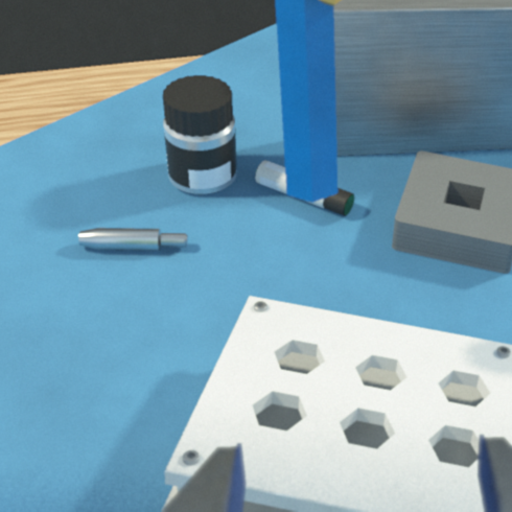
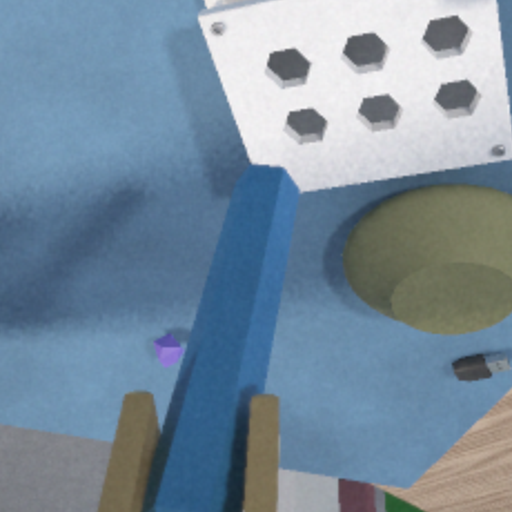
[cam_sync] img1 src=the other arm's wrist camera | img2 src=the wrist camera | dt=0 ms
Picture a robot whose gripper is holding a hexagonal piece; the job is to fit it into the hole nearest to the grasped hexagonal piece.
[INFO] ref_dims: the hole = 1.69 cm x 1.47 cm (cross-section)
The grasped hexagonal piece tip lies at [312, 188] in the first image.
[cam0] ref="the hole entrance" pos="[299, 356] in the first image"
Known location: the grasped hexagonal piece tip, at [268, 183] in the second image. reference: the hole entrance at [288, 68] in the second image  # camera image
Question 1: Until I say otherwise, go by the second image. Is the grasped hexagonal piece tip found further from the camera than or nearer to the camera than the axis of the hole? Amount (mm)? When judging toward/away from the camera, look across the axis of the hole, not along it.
Nearer, 2 mm
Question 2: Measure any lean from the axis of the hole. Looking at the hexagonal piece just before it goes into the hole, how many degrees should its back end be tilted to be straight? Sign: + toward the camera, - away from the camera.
+4°
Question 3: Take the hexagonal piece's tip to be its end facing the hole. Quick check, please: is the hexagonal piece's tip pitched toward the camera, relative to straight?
Yes
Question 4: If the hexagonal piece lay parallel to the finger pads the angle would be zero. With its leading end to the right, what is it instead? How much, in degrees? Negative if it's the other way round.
7
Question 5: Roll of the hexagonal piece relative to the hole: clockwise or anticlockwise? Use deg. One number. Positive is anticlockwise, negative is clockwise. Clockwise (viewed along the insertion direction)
-16
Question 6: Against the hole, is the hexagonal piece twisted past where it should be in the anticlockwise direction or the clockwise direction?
clockwise
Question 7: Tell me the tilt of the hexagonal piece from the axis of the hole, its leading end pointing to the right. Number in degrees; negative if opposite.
3
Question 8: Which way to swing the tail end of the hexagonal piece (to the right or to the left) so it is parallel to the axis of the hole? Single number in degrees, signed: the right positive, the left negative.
3
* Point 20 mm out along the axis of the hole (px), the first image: [302, 307]
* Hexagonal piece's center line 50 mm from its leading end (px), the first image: [305, 22]
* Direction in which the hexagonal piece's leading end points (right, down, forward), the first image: [-0.01, 0.83, 0.56]
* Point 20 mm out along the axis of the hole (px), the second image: [283, 100]
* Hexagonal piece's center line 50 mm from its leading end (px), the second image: [224, 368]
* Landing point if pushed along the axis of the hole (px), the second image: [287, 63]
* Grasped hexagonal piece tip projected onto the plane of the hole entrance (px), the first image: [301, 352]
